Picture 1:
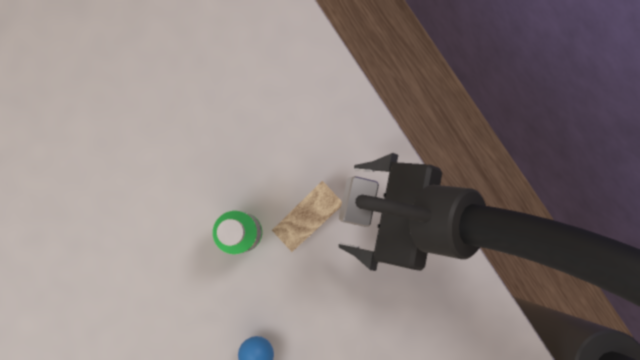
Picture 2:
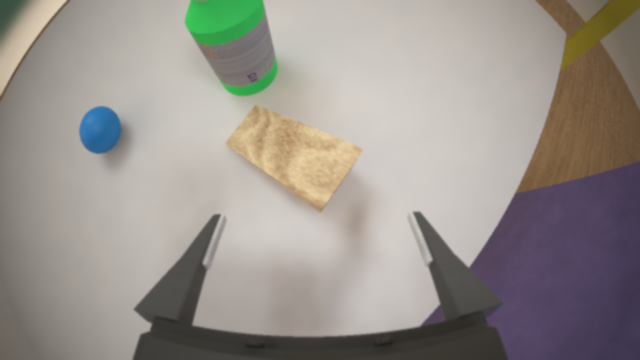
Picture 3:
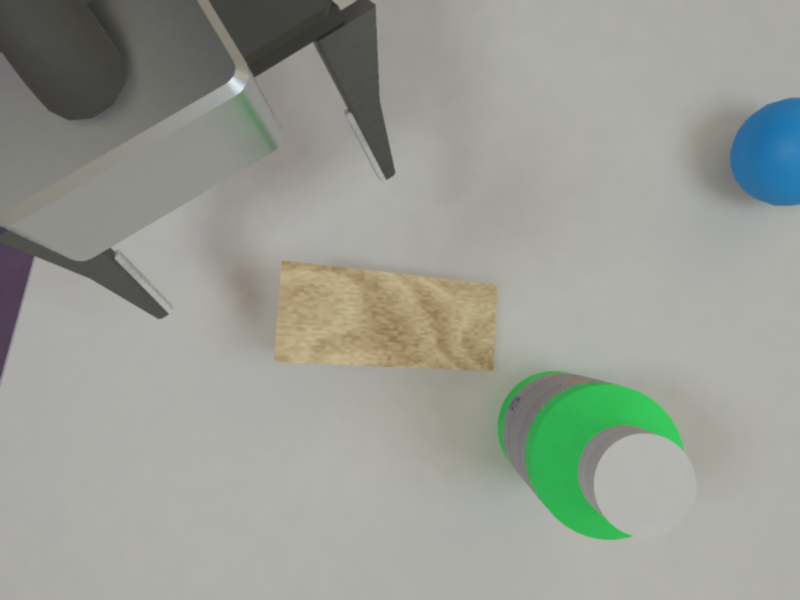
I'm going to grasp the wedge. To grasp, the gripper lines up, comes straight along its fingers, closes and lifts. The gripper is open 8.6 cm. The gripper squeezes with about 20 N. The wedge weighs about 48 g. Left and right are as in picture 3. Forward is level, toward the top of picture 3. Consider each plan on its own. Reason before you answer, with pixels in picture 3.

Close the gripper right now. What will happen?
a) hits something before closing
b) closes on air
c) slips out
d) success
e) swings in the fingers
Open fingertips: [173, 308] and [380, 181]
Their height above the table: 5.4 cm
Way in: clear.
Between the pads: nothing. They close 1.0 cm short of it.
Answer: b

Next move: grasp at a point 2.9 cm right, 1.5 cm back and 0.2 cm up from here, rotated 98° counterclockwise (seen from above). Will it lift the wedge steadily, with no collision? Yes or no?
Open fingertips: [280, 193] and [436, 381]
Their height above the table: 5.7 cm
Way in: clear.
Between the pads: nothing. They close 1.5 cm to the side of it.
Answer: No
